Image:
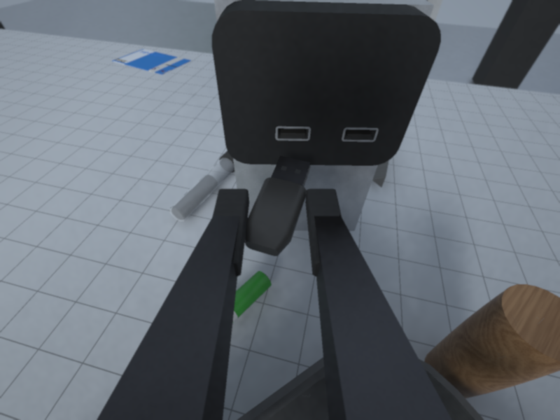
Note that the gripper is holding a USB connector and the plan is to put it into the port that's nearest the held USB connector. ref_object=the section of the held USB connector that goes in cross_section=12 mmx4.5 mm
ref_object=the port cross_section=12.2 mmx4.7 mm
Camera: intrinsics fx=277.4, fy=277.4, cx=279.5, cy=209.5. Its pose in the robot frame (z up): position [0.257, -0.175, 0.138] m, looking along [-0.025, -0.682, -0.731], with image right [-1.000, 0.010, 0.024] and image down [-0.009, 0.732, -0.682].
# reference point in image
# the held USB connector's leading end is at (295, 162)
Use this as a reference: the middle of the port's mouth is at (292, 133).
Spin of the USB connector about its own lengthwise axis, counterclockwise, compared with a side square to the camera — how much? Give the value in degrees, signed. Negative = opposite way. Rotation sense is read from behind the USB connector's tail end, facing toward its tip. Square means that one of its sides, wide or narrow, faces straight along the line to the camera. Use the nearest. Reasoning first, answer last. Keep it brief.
Across its tip, its midline runs from (280, 159) to (310, 166)
Square to the camera, that would run from (280, 156) to (309, 168)
So it's rolled about 13° counterclockwise
Answer: +13
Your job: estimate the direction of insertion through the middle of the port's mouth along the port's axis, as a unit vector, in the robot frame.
[0.00, -1.00, 0.00]
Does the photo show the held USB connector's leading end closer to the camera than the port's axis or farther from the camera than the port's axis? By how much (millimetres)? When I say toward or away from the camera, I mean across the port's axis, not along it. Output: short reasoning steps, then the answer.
Tip at (295, 162), port at (292, 133)
Gap along the axis ≈ 11.9 mm
Pushed straight in, it lands at (293, 144)
Its miss has a component of 11.1 px farther from the camera
Scale that way ≈ 2.15 px/mm
Offset = 11.1 / 2.15 = 5.2 mm
Answer: farther, 5.2 mm
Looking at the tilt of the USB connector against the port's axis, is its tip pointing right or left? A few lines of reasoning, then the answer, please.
Tip at (295, 162)
30 mm back along its center line: (269, 229)
If it were straight, that would be at (299, 222)
The difference has a component of 31.9 px left
At about 3.15 px/mm, that's 31.9 / 3.15 = 10.1 mm
Its tail end leans asin(10.1 / 30) = 20° that way, so its tip points right
Answer: right
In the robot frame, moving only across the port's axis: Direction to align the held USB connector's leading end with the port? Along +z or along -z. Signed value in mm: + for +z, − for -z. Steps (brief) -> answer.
Move right ≈ 0.0 mm, along [-0.99, 0.00, 0.13]
Move farther from the camera ≈ -5.2 mm, along [-0.13, 0.00, -0.99]
z: 0.0 × 0.13 + -5.2 × -0.99 = 5.1 mm
Answer: +5.1
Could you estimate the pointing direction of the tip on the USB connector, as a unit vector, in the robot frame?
[-0.31, -0.93, 0.20]
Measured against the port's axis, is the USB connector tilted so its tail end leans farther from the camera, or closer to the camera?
farther
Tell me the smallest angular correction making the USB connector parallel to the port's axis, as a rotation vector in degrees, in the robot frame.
[12, 0, 18]
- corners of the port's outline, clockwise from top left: (277, 128), (308, 128), (307, 139), (277, 138)
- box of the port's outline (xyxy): [277, 128, 308, 139]
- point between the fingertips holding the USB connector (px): (277, 196)
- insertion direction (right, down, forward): [-0.01, -0.73, 0.68]
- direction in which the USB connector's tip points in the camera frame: [0.31, -0.81, 0.49]
